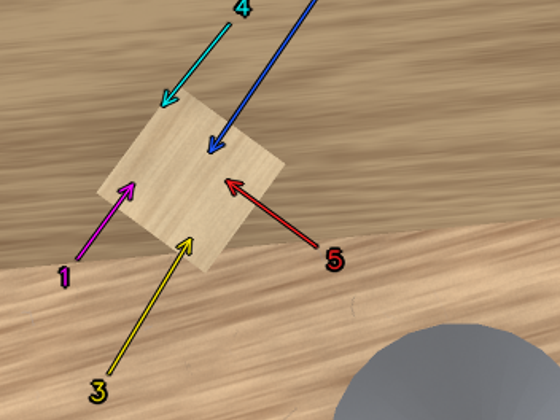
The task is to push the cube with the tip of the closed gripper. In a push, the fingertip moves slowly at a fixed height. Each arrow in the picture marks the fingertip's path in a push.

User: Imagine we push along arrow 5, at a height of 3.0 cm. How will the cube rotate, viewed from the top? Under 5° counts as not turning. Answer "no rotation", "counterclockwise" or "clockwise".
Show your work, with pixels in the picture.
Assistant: The push goes from (316, 246) to (227, 181).
In the picture, it goes mostly left.
The center of mass is at (189, 180).
The push's line passes above the center of mass.
Pushing left, above the center of mass, turns it counterclockwise.
Answer: counterclockwise
